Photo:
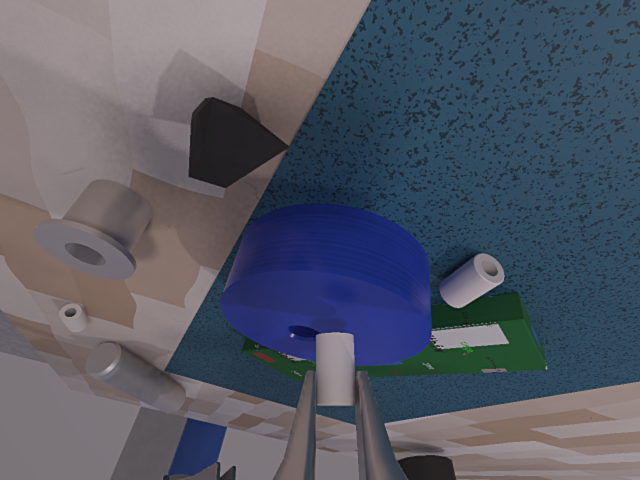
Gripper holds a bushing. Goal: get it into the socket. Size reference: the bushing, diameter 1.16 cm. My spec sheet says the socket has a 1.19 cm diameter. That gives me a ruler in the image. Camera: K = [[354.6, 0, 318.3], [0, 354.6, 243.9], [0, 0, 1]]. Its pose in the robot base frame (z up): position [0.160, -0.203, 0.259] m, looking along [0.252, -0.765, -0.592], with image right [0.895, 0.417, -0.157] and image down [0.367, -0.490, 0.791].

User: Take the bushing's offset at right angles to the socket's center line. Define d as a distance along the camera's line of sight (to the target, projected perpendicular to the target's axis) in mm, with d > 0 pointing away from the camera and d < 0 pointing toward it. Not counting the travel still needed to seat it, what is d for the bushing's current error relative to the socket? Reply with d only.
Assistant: -22.2
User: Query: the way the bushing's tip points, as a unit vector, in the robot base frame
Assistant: [-0.24, 0.14, -0.96]
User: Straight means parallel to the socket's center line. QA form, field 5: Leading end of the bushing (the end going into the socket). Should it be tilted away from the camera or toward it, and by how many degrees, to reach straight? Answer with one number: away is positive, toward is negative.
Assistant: 12.4°
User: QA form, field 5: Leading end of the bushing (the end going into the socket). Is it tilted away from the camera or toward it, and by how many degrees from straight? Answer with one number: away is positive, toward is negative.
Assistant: -12.4°
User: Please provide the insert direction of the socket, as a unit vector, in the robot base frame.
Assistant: [0.00, 0.00, -1.00]
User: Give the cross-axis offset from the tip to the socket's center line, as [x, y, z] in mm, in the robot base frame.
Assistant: [-2.0, -24.5, 0.0]
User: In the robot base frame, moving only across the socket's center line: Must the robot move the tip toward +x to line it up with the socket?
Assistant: no
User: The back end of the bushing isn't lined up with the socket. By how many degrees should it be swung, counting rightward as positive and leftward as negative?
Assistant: -9.9°
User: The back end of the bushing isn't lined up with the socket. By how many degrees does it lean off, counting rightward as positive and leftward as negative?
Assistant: +9.9°
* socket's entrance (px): [303, 333]
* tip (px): [334, 335]
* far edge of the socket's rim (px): [302, 339]
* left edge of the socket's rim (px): [287, 330]
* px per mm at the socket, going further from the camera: 1.0
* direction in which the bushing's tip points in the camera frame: [0.00, -0.91, 0.41]
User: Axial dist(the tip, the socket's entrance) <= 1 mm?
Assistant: no
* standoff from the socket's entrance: 7.9 mm
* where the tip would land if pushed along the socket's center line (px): [337, 312]
